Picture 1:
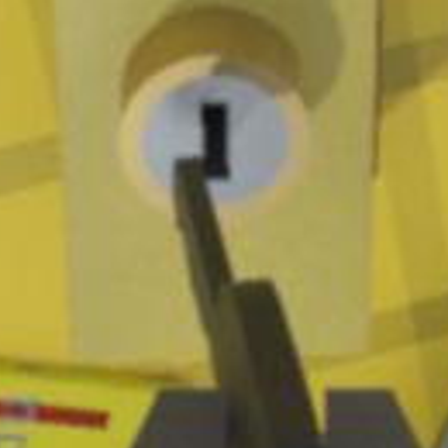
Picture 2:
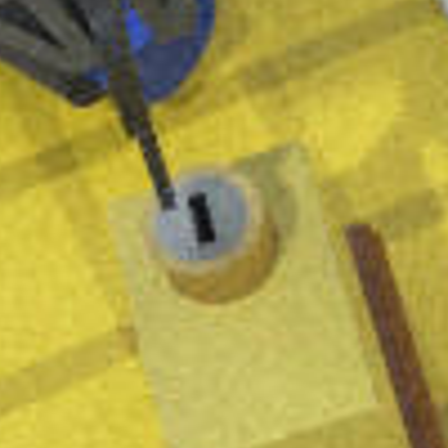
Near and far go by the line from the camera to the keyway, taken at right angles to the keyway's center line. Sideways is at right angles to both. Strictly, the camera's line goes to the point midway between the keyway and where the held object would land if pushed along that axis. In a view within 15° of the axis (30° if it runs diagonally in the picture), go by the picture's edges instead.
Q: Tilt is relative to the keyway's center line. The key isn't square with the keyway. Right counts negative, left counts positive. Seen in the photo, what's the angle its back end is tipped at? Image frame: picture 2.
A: -7°

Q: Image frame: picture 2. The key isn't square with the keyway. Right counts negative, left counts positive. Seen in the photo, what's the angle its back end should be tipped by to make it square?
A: 7°

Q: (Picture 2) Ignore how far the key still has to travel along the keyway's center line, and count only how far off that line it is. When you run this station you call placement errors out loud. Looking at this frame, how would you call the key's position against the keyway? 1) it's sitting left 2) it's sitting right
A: 1

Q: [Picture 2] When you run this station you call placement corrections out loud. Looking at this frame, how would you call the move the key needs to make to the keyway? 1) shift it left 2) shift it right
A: 2
